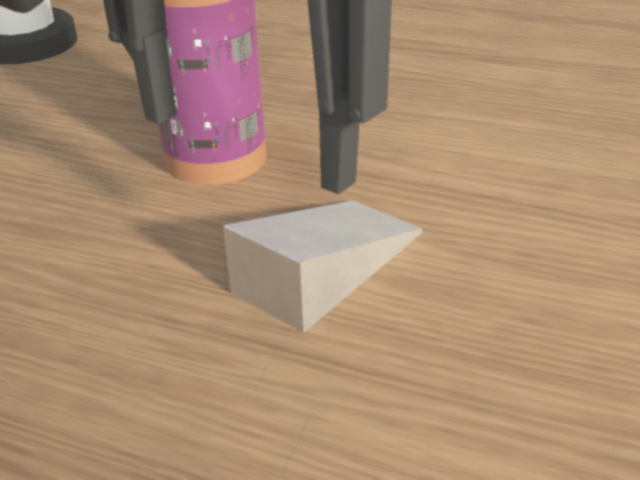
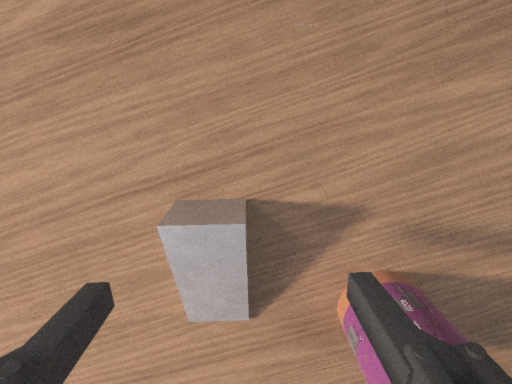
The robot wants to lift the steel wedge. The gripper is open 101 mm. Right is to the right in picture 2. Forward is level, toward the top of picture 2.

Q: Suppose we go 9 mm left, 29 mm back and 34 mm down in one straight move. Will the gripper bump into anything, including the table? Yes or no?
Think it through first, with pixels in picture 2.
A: Path of the gripper's tip: (230, 290) to (220, 293)
Height above the table: 82 mm to 49 mm
Nothing is in the way.
Answer: No
